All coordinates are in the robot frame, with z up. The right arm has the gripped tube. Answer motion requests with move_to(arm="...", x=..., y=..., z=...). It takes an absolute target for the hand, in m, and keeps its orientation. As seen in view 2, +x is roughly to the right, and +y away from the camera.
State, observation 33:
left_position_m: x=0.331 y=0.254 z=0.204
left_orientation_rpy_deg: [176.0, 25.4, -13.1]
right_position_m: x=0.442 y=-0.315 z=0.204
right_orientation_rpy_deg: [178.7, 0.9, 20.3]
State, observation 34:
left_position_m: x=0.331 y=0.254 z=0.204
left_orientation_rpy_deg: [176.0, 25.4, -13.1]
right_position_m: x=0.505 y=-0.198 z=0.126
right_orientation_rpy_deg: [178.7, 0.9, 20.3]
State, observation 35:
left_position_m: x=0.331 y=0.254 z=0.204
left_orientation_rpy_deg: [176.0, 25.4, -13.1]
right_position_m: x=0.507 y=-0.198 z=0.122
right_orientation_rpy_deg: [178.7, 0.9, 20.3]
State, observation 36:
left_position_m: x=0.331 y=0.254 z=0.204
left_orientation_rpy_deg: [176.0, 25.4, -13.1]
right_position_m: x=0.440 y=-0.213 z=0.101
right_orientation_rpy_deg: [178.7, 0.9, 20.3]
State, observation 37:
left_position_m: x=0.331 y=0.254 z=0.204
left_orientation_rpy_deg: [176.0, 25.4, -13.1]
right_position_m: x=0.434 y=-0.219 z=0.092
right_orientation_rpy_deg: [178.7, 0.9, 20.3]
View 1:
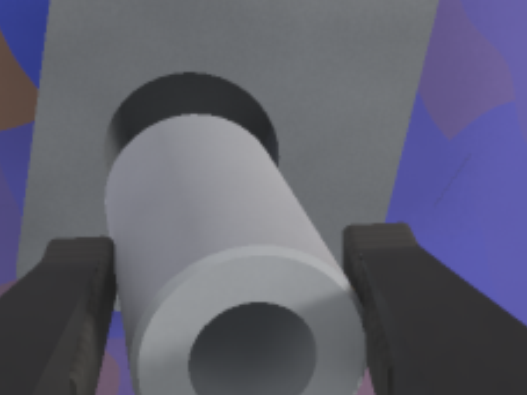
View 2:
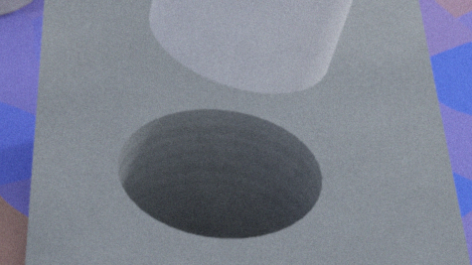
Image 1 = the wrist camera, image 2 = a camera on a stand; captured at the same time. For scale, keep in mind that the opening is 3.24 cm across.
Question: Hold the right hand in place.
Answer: move_to(arm="right", x=0.434, y=-0.219, z=0.092)
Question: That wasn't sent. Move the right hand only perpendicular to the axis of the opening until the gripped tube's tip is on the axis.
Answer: move_to(arm="right", x=0.433, y=-0.221, z=0.092)
